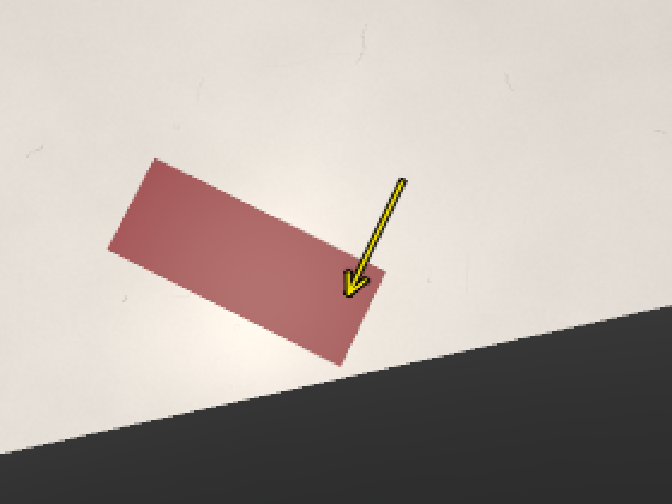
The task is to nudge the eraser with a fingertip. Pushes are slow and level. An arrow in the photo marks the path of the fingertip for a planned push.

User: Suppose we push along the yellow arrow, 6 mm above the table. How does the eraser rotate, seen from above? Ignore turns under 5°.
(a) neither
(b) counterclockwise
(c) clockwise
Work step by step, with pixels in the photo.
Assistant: The push goes from [402, 181] to [348, 293].
In the photo, it goes mostly down.
The center of mass is at [246, 261].
The push's line passes right of the center of mass.
Pushing down, right of the center of mass, turns it clockwise.
Answer: c
